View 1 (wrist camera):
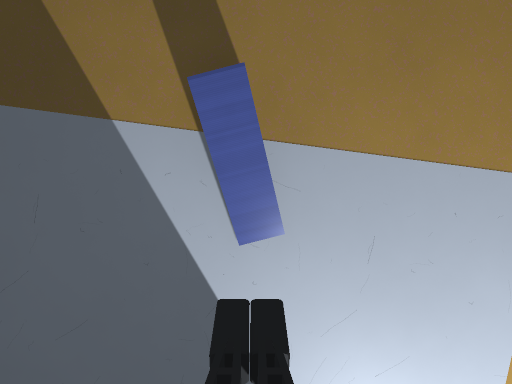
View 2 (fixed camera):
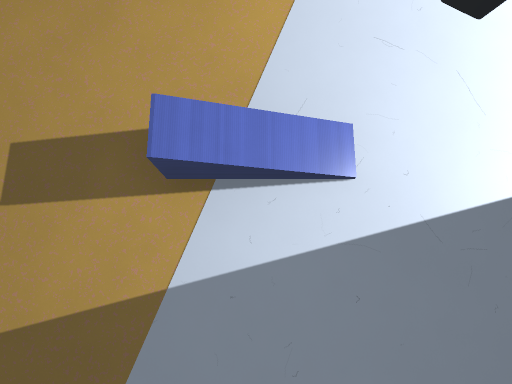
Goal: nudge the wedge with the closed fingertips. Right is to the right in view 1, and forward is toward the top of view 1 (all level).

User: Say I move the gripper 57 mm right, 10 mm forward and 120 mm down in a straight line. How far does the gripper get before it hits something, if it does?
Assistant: All the way
